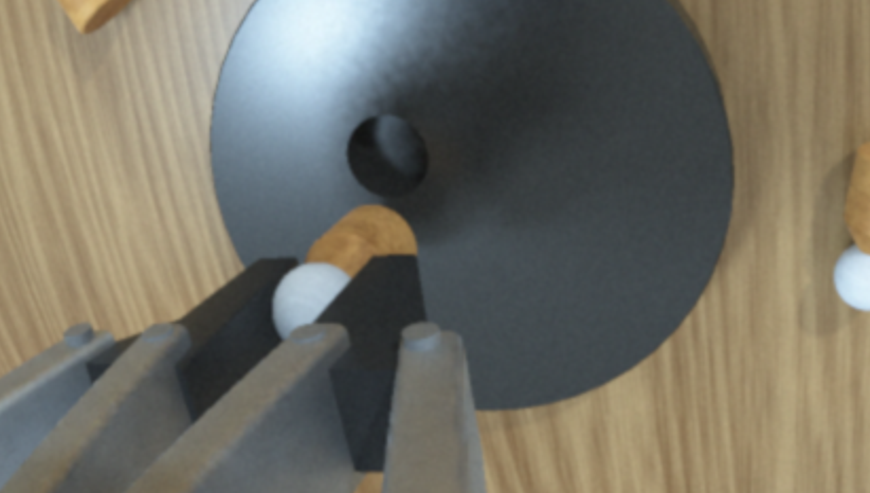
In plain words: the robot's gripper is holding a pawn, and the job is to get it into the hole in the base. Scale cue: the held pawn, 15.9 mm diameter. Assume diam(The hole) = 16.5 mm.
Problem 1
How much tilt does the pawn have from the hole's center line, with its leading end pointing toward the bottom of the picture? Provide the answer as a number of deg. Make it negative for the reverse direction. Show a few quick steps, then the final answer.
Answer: Leading end at [376, 246]
30 mm back along its center line: [309, 318]
If it were straight, that would be at [320, 335]
The difference has a component of 17.3 px toward the top of the picture
At about 5.92 px/mm, that's 17.3 / 5.92 = 2.9 mm
Its back end leans asin(2.9 / 30) = 6° that way, so its leading end points toward the bottom of the picture
=> 6
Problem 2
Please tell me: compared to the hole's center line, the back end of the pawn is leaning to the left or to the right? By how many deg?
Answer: left, 2°
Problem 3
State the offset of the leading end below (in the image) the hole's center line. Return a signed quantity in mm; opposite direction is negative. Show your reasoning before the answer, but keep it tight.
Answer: Leading end at [376, 246], hole at [387, 157]
Gap along the axis ≈ 11.8 mm
Pushed straight in, it lands at [394, 218]
Its miss has a component of 62.2 px toward the bottom of the picture
Scale that way ≈ 4.97 px/mm
Offset = 62.2 / 4.97 = 12.5 mm
=> 12.5
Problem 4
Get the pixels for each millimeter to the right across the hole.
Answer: 4.9
